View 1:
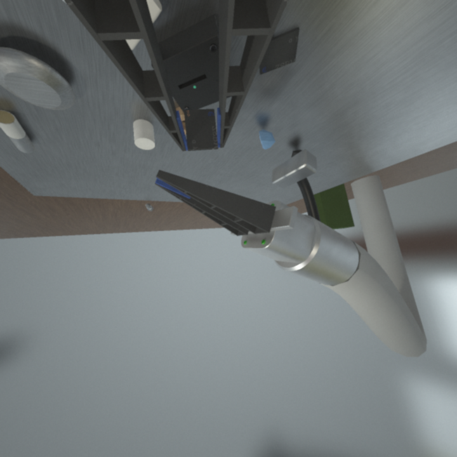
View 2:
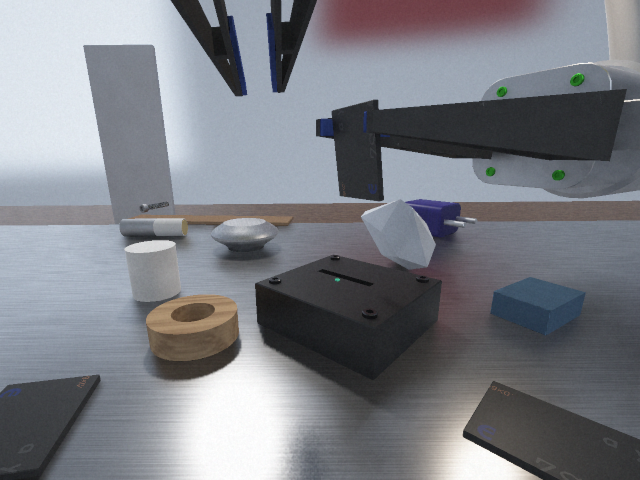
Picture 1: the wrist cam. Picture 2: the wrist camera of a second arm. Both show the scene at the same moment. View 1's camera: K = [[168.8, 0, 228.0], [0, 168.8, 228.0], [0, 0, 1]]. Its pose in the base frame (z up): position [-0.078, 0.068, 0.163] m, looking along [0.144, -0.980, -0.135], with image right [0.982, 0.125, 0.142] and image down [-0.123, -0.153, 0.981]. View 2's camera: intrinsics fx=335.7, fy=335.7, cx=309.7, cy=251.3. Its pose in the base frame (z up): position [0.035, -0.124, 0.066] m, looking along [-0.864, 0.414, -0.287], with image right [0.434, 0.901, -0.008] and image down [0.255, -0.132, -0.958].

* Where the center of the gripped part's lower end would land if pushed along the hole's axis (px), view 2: (357, 277)
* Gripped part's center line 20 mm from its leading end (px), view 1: (201, 134)
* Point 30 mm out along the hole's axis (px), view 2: (346, 201)
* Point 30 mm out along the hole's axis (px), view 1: (196, 113)
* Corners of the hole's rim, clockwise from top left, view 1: (177, 85), (205, 73), (206, 78), (180, 89)
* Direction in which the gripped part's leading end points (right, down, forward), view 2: [0.13, 0.94, 0.31]
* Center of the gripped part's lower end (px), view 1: (199, 110)
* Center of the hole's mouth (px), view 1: (192, 81)
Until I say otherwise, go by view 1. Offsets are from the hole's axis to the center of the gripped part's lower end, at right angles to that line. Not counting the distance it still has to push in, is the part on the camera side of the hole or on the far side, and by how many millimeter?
On the camera side, 4.4 mm.
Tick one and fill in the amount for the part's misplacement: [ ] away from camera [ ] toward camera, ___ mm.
Toward camera, 4.4 mm
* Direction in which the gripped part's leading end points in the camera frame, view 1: [-0.10, -0.99, 0.02]
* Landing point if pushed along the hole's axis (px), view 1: (194, 76)
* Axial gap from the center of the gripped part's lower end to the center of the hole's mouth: 31.3 mm
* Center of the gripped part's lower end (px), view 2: (360, 198)
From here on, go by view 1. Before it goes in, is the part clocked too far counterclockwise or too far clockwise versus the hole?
clockwise
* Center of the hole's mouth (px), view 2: (344, 277)
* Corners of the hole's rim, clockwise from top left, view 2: (317, 271), (322, 269), (374, 283), (369, 286)
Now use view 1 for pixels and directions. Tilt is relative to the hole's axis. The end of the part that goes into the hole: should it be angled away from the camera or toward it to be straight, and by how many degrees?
Away from the camera, 7°
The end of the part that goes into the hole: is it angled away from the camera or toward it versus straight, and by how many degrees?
Toward the camera, 7°
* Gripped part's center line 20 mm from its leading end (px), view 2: (355, 142)
